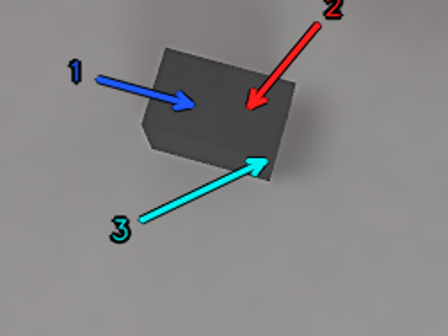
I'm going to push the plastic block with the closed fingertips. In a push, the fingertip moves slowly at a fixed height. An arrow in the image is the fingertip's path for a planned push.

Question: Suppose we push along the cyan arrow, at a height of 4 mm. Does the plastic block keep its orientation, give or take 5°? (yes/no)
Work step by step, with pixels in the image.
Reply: The push goes from [142, 220] to [264, 161].
In the image, it goes mostly right.
The center of mass is at [220, 117]. Projected to the push's height, it's at [220, 126].
The push's line passes below the center of mass.
Pushing right, below the center of mass, turns it counterclockwise.
Answer: no
